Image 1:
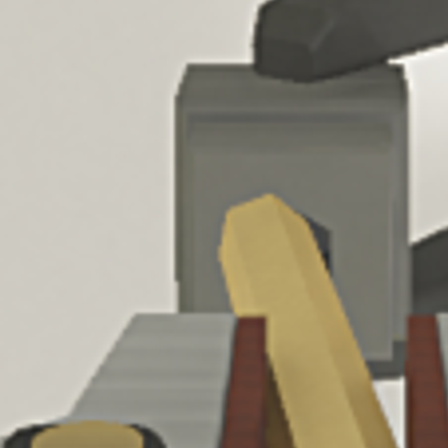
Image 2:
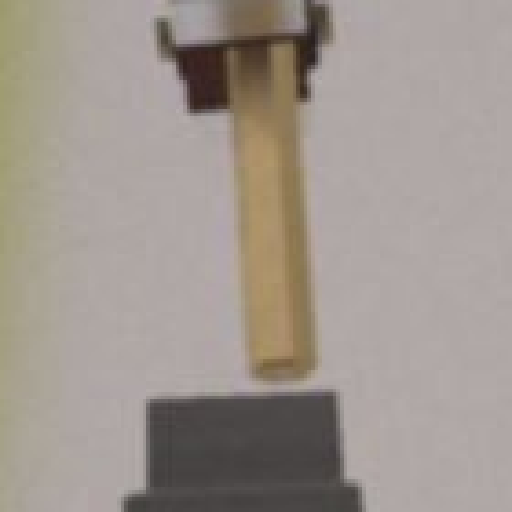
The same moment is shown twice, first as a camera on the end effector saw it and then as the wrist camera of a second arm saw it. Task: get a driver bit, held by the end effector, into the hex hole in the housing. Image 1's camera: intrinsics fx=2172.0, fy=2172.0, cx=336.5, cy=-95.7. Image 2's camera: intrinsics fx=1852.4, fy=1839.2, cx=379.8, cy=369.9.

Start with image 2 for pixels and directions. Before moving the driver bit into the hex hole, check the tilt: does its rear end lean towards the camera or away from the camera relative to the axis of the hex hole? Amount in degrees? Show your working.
Tip at (282, 374)
20 mm back along its center line: (267, 156)
If it were straight, that would be at (277, 169)
The difference has a component of 15.5 px towards the camera
At about 6.37 px/mm, that's 15.5 / 6.37 = 2.4 mm
Its rear end leans asin(2.4 / 20) = 7° that way, so its tip points away from the camera
Answer: 7 deg towards

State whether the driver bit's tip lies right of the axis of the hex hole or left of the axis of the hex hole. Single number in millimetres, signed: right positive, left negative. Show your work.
Tip at (282, 374), hex hole at (249, 429)
Gap along the axis ≈ 5.6 mm
Pushed straight in, it lands at (284, 436)
Its miss has a component of 35.1 px right
Scale that way ≈ 12.53 px/mm
Offset = 35.1 / 12.53 = 2.8 mm
Answer: 2.8

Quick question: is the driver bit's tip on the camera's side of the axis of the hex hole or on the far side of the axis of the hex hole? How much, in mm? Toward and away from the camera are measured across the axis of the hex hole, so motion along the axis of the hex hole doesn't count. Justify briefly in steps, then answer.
Image 2: tip at (282, 374), hex hole at (249, 429)
Image 1: tip at (262, 236), hex hole at (290, 254)
Let g be the gap along the axis, d the offset away from image 2's camera, and s the offset to the right in image 2
s ≈ 2.8 mm
In image 2 it looks 4.5 mm out along the axis: 0.91 g - 0.42 d = 4.5
In image 1 it looks -1.9 mm across the axis (right is positive): -0.99 d - 0.12 s = -1.9
Solving: g = 5.7 mm, d = 1.6 mm
Answer: 1.6 mm to the far side

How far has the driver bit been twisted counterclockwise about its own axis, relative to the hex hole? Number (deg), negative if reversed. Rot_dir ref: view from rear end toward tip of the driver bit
-10

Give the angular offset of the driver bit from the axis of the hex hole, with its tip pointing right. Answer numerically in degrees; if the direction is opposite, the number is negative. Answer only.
2

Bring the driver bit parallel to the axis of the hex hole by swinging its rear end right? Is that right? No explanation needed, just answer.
Yes

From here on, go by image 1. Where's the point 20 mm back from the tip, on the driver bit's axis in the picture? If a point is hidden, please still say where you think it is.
(297, 340)

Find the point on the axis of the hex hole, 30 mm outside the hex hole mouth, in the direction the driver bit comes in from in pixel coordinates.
(281, 404)

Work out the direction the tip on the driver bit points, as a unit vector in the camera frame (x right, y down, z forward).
[-0.13, -0.14, 0.98]

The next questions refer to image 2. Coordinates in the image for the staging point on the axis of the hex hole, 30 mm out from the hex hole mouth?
(243, 118)

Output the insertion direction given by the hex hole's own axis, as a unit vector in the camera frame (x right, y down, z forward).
[0.05, 0.89, -0.45]

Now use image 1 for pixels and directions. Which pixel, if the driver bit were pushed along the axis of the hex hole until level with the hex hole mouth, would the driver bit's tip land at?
(265, 214)

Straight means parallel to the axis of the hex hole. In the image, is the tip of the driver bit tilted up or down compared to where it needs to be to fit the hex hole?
up

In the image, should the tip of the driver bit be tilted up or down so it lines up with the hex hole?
down
